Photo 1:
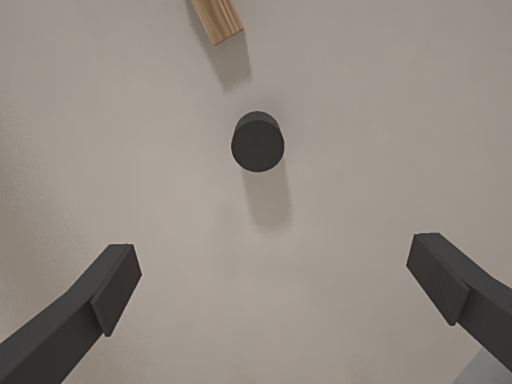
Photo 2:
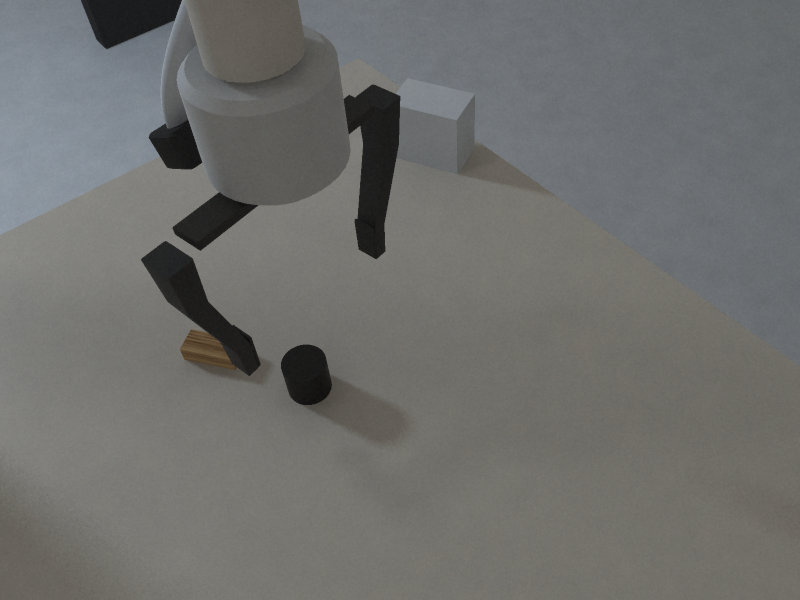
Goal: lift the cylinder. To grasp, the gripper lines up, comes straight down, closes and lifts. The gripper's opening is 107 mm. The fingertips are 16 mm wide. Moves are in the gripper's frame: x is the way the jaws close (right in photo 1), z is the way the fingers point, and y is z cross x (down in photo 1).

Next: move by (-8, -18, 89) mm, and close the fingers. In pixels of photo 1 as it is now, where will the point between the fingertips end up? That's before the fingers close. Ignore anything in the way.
(252, 146)

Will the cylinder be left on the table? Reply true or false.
false

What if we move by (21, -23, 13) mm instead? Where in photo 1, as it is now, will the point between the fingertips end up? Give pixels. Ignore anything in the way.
(323, 187)

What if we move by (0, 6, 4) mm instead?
(272, 259)

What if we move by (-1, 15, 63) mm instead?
(265, 209)

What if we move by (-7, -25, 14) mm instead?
(253, 181)

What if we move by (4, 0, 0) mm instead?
(282, 254)

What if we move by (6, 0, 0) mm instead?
(287, 254)

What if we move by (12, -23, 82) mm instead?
(283, 141)

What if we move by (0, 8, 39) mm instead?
(268, 219)
